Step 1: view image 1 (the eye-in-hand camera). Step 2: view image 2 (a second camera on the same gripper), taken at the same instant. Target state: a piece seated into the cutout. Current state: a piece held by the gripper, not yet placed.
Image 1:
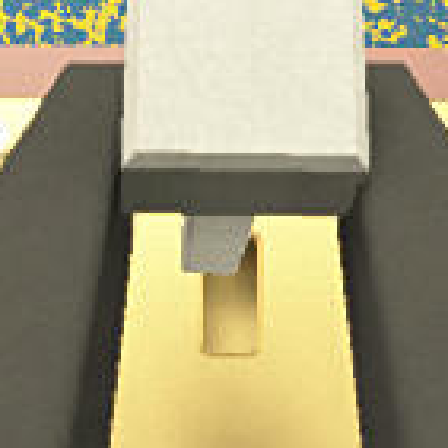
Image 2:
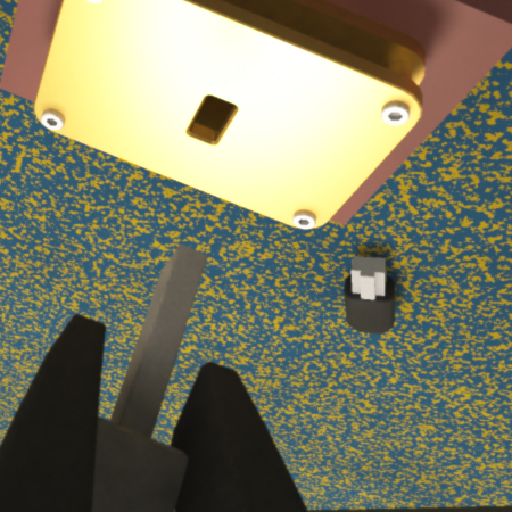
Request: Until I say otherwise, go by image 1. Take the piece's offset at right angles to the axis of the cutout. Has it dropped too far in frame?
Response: No

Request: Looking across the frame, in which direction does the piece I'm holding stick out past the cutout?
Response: To the left.

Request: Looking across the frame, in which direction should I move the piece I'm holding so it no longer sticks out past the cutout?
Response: To the right.

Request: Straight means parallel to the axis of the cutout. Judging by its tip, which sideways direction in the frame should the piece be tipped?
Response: Right

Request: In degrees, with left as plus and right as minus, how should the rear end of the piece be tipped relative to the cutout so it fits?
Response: +2°
